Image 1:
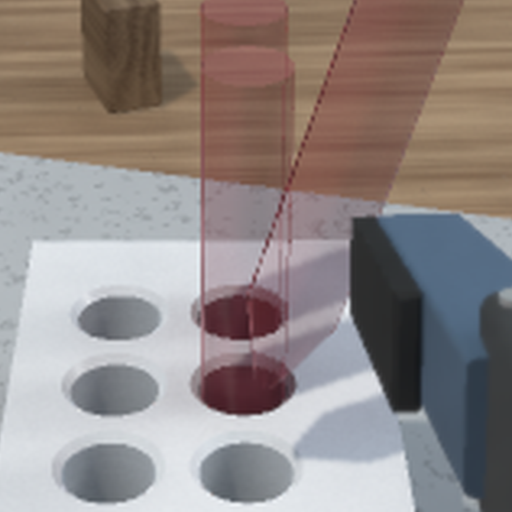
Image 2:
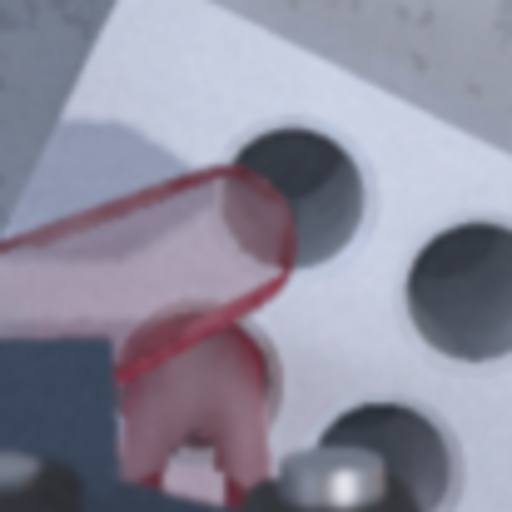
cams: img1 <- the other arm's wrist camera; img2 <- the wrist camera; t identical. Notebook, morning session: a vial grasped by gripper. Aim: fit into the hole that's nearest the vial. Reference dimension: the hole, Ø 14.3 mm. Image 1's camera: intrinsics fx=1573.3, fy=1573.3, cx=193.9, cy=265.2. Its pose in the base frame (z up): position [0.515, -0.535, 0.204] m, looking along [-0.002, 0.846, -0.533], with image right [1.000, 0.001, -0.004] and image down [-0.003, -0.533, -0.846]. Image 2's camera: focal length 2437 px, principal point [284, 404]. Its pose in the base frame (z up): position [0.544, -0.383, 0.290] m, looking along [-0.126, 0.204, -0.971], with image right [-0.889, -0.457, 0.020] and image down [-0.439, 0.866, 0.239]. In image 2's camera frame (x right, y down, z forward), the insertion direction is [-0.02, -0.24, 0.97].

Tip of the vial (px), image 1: [265, 381]
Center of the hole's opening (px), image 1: [246, 465]
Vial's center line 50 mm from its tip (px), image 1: [385, 63]
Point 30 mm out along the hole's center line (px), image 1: [249, 298]
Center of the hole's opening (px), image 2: [293, 201]
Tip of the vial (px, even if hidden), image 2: [270, 220]
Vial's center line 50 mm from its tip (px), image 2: [48, 321]
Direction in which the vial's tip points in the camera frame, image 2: [0.32, -0.22, 0.92]
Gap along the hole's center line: 15.2 mm
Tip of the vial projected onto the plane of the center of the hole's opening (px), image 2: [268, 194]
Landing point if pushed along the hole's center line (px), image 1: [263, 463]
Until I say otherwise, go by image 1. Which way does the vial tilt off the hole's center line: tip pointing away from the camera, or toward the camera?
Toward
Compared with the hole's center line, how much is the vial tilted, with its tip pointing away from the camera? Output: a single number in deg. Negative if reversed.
-10
